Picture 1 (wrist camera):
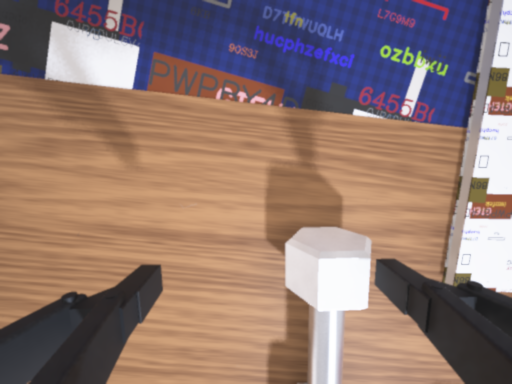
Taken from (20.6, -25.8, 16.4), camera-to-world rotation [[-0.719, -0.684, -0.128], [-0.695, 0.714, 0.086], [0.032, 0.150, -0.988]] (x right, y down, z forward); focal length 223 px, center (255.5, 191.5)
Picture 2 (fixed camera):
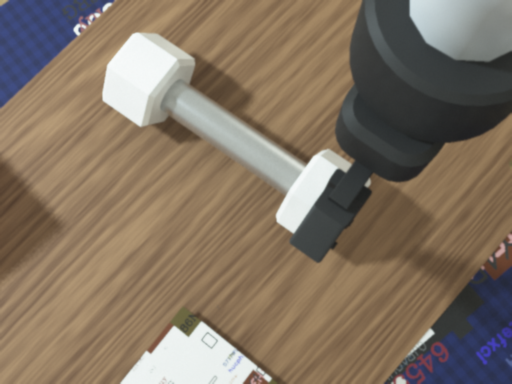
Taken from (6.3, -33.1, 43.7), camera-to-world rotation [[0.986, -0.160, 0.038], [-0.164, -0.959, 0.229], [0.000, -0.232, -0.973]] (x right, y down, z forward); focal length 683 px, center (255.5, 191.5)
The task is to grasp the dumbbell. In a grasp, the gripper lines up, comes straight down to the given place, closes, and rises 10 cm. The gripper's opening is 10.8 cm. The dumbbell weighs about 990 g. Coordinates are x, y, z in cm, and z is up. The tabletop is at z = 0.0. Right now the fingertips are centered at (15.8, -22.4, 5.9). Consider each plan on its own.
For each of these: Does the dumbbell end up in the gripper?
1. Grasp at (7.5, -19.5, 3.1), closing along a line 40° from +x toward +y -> No
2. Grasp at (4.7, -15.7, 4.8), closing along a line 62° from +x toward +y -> No
